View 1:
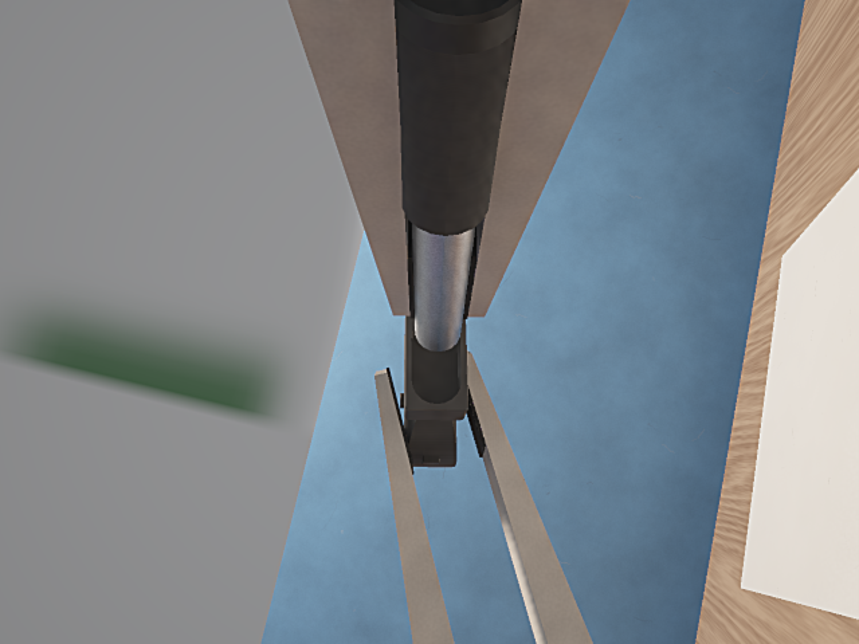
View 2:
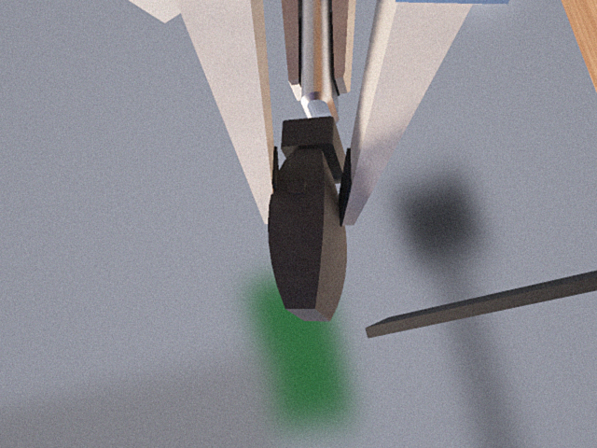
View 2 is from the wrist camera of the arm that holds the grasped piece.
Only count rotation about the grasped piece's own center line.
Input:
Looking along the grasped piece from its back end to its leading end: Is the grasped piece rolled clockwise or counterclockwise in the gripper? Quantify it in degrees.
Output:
counterclockwise, 13.9°

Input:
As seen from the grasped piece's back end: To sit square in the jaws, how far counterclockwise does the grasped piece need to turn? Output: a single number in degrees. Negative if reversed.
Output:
-13.9

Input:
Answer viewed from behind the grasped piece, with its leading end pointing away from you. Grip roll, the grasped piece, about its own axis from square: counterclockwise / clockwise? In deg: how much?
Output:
counterclockwise, 13.9°

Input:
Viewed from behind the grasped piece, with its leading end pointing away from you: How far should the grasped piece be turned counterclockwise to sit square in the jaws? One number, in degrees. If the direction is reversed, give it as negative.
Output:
-13.9
